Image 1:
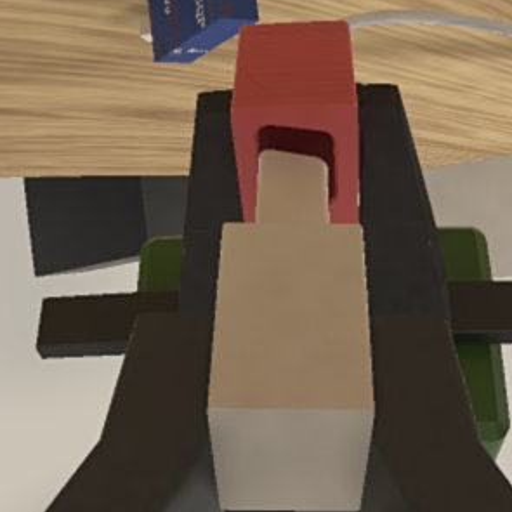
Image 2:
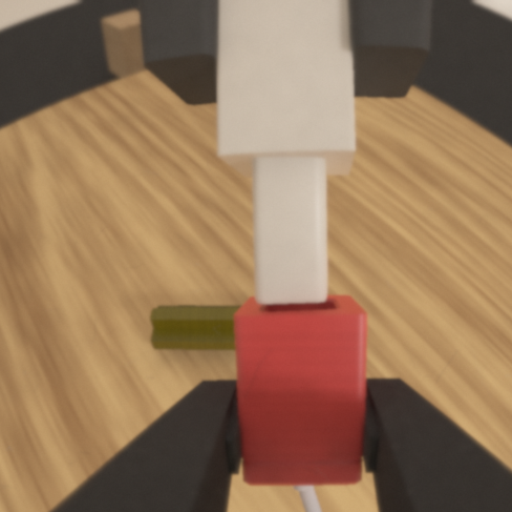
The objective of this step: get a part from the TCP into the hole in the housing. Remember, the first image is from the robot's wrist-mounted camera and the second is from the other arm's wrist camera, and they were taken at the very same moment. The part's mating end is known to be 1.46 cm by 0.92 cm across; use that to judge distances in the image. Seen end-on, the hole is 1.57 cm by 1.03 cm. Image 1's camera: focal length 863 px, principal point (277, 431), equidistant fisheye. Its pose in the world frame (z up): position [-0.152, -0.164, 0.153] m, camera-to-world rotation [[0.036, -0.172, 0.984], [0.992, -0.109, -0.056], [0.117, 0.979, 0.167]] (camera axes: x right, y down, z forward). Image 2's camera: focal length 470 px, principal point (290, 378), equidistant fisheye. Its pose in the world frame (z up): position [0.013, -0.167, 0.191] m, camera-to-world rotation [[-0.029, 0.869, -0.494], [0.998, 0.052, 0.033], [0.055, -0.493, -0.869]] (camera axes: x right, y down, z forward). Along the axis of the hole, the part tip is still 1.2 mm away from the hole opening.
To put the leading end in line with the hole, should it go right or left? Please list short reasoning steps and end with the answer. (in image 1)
Leading end at (292, 188), hole at (298, 170)
Gap along the axis ≈ 1.2 mm
Pushed straight in, it lands at (292, 183)
Its miss has a component of 5.1 px left
Scale that way ≈ 7.12 px/mm
Offset = 5.1 / 7.12 = 0.7 mm
=> Right
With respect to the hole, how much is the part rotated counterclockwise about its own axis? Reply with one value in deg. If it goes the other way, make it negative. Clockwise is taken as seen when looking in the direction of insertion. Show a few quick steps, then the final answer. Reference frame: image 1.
Across its leading end, its midline runs from (261, 188) to (324, 189)
Matched to the hole, that would run from (261, 189) to (324, 187)
So it's rolled about 4° clockwise
=> -4
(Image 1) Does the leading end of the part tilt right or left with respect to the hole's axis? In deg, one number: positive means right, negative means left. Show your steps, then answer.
Leading end at (292, 188)
30 mm back along its center line: (291, 353)
If it were straight, that would be at (291, 353)
The difference has a component of 0.0 px left
At about 8.51 px/mm, that's 0.0 / 8.51 = 0.0 mm
Its rear end leans asin(0.0 / 30) = 0° that way
=> 0
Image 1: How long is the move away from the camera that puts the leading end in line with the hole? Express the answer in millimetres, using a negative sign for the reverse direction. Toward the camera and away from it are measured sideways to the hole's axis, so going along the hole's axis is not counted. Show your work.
Image 1: leading end at (292, 188), hole at (298, 170)
Image 2: leading end at (294, 297), hole at (300, 303)
Let g be the gap along the axis, d the offset away from image 1's camera, and s the offset to the right in image 1
s ≈ -0.7 mm
In image 1 it looks 2.6 mm out along the axis: 0.62 g + 0.78 d = 2.6
In image 2 it looks 0.9 mm out along the axis: 0.99 g - 0.13 d - 0.01 s = 0.9
Solving: g = 1.2 mm, d = 2.4 mm
=> -2.4
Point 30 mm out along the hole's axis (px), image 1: (297, 332)
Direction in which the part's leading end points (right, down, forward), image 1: [0.02, -0.83, 0.56]
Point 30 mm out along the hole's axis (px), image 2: (297, 101)
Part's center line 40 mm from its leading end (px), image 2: (289, 28)
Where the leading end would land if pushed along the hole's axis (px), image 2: (294, 305)
